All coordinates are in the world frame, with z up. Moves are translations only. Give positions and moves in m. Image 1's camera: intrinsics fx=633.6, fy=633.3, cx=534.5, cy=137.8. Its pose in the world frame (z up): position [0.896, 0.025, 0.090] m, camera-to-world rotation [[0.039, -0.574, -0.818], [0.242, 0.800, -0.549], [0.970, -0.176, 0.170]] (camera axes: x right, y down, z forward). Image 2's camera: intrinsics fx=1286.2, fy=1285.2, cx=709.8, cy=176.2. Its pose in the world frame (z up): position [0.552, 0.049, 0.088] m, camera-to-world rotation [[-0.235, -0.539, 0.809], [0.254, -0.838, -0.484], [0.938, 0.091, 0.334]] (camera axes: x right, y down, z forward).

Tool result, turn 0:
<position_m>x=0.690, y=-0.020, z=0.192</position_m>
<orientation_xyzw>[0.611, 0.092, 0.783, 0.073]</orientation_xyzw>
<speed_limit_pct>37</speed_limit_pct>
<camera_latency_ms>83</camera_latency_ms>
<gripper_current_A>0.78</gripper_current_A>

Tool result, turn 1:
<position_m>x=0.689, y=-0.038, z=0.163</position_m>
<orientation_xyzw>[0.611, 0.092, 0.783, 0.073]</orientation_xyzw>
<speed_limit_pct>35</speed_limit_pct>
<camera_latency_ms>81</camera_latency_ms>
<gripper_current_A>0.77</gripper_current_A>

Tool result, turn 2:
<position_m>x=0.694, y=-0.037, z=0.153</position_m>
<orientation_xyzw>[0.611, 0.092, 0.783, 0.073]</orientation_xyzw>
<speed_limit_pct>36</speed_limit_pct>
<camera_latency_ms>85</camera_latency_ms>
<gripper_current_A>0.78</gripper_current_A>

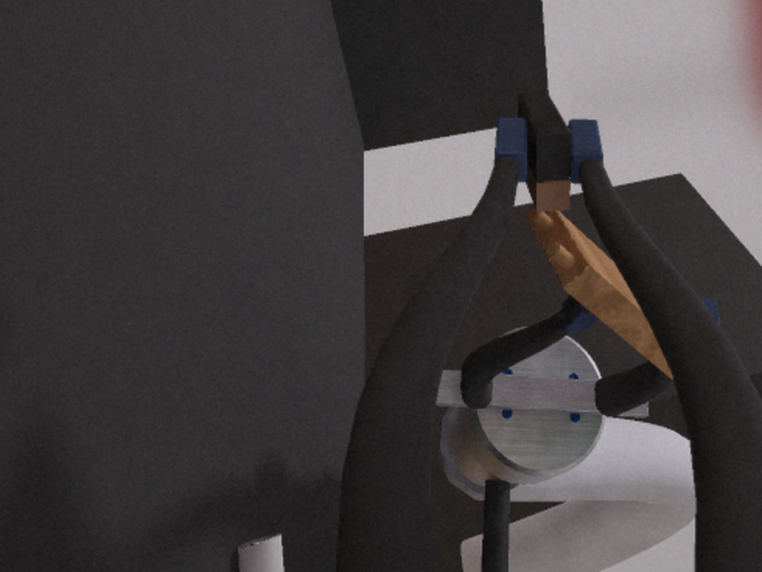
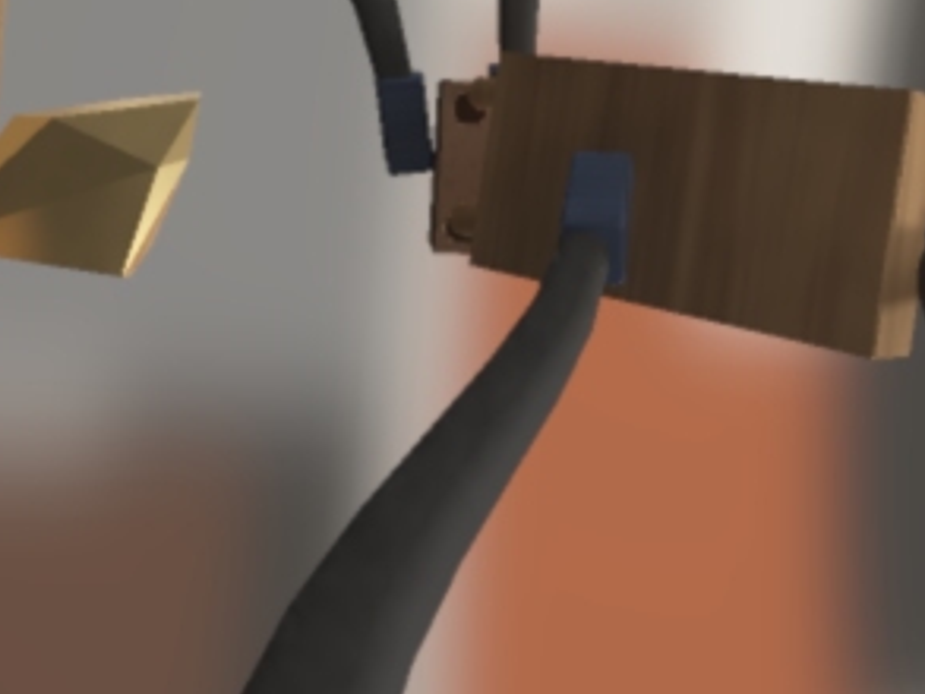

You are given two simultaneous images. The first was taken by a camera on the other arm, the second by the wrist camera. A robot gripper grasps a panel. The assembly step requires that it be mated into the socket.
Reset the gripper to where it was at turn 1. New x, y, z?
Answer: x=0.689, y=-0.038, z=0.163
